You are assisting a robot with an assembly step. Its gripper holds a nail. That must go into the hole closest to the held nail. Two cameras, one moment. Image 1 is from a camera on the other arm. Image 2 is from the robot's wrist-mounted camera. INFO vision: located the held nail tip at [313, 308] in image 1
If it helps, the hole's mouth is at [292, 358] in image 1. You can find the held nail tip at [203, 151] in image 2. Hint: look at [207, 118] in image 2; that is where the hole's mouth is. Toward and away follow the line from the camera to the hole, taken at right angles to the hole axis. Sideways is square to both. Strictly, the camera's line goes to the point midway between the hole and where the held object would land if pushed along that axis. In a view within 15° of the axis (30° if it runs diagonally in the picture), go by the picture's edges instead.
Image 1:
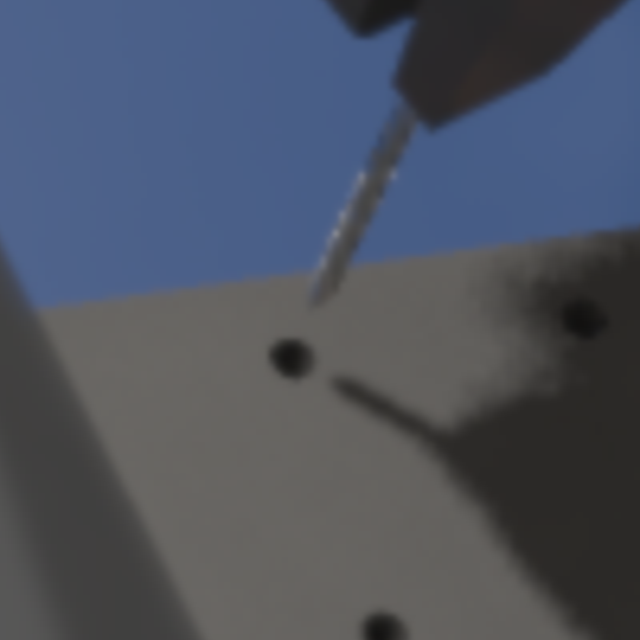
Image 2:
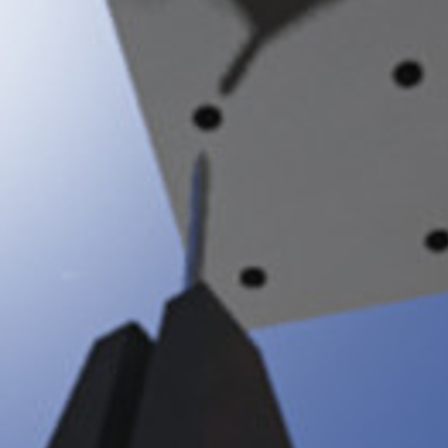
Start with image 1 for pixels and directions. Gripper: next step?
It's lined up and straight, so push it straight in.
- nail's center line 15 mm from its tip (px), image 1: [363, 203]
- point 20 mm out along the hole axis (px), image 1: [363, 229]
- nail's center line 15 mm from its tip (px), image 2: [197, 226]
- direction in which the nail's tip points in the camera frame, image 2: [0.05, -0.65, 0.76]
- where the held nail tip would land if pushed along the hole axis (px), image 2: [203, 120]
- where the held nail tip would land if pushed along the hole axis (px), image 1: [288, 353]

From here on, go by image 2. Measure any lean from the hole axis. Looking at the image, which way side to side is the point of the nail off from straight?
Right

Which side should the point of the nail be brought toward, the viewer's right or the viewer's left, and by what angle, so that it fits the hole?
The viewer's left, 2°
